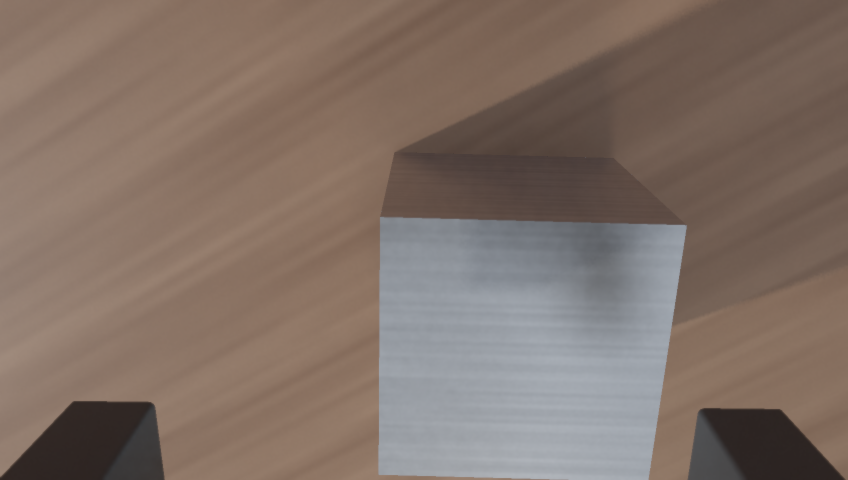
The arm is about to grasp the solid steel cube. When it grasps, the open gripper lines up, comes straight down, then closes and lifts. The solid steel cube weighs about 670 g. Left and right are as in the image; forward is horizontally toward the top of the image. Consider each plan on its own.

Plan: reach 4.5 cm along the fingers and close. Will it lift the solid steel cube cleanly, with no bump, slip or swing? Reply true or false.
false

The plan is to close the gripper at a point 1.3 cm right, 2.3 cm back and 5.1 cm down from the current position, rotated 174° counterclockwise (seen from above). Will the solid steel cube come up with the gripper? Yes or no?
Yes

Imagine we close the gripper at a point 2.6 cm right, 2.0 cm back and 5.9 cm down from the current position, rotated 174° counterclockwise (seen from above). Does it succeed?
No

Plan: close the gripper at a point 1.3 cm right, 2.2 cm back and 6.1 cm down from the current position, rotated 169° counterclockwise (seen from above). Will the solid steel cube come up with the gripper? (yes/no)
yes

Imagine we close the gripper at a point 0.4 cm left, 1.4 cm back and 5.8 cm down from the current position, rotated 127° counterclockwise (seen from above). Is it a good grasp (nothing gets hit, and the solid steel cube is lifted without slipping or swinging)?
No.

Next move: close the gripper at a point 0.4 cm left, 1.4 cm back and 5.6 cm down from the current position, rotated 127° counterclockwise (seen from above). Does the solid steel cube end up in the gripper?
No.

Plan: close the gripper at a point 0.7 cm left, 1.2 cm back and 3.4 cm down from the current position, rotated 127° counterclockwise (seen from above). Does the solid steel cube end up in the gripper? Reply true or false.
false

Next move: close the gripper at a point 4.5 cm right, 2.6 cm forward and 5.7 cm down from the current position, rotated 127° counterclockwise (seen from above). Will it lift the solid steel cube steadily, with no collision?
No.
